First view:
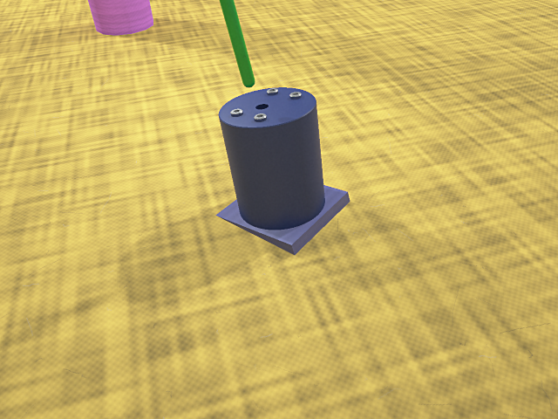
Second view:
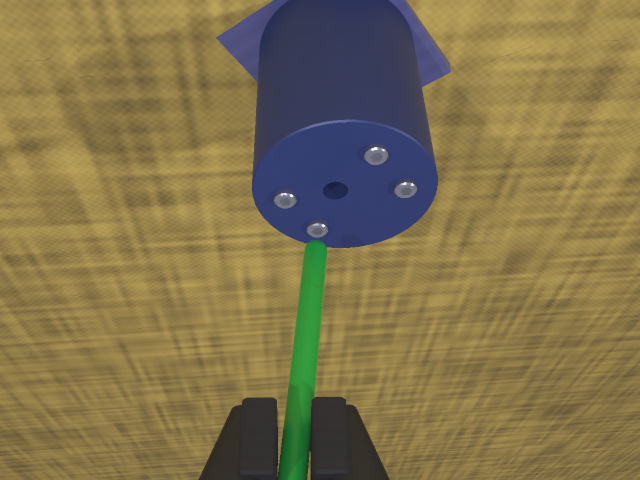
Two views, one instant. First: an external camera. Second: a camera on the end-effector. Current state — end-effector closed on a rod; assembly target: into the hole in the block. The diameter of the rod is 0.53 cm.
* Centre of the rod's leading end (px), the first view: x=250, y=87
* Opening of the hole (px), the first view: x=262, y=106
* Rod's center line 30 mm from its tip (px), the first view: x=229, y=11
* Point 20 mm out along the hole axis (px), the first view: x=254, y=60
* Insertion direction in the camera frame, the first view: [0.13, 0.81, 0.57]
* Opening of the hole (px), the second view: x=335, y=190
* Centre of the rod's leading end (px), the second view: x=316, y=242
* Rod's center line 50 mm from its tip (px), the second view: x=294, y=458
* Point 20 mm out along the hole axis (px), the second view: x=338, y=259
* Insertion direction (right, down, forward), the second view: [-0.02, -0.78, 0.63]
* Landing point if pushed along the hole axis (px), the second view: x=315, y=204
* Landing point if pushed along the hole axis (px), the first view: x=254, y=113
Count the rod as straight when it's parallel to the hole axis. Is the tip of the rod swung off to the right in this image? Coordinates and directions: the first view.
Yes.
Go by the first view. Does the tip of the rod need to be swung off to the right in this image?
No.
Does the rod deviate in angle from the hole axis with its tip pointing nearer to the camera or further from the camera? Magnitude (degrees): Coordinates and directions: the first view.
Further, 1°
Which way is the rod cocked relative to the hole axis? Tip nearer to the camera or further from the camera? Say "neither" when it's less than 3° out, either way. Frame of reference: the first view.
neither
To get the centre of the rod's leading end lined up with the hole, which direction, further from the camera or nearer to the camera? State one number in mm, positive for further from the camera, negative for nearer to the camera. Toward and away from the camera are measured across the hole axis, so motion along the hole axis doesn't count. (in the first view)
6
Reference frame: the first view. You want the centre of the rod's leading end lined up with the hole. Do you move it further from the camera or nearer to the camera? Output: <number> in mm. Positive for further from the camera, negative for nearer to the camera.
6
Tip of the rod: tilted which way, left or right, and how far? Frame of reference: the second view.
6° to the right
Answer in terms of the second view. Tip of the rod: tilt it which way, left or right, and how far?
6° to the left
